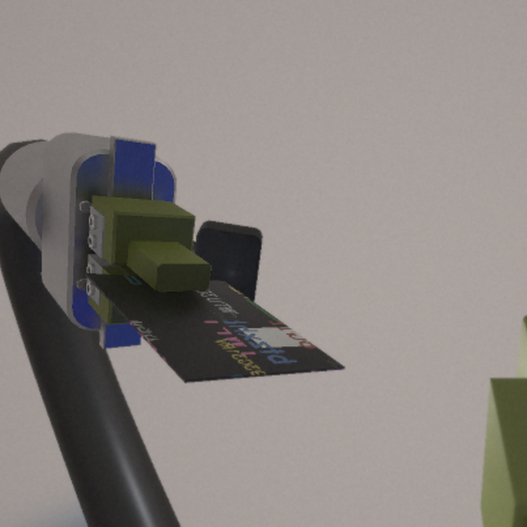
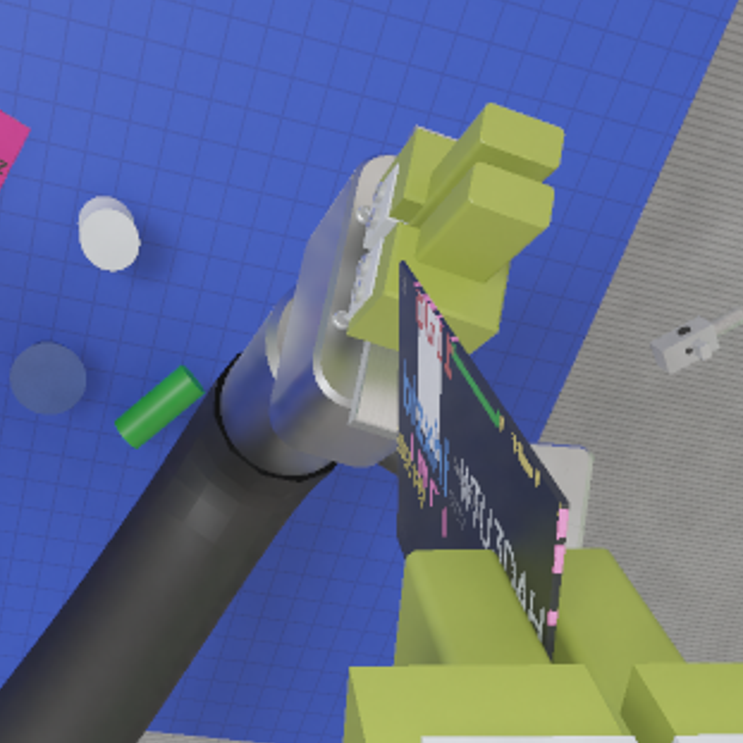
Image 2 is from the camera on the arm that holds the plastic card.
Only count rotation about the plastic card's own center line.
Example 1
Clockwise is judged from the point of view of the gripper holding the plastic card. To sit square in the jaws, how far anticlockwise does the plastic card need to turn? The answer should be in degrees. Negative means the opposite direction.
-5
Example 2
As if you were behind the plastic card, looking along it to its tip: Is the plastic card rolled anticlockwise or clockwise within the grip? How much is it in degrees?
5° anticlockwise
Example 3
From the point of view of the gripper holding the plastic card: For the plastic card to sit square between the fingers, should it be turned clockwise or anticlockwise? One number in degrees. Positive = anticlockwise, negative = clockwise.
-5
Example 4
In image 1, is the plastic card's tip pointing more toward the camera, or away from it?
Toward
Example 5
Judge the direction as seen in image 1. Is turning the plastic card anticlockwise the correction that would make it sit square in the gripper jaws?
Yes
